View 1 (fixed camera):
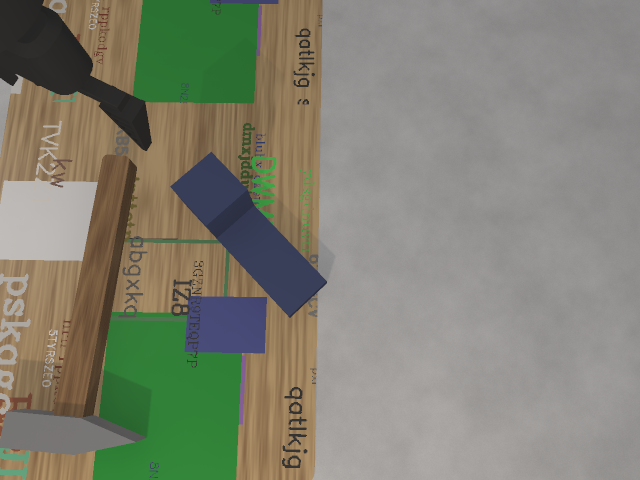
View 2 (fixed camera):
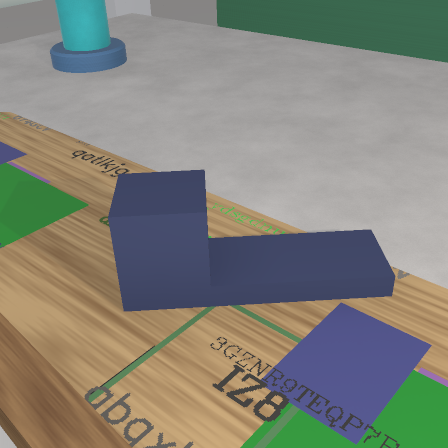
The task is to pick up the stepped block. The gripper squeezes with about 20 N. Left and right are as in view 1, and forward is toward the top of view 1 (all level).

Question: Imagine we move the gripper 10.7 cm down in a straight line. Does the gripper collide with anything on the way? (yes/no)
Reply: yes
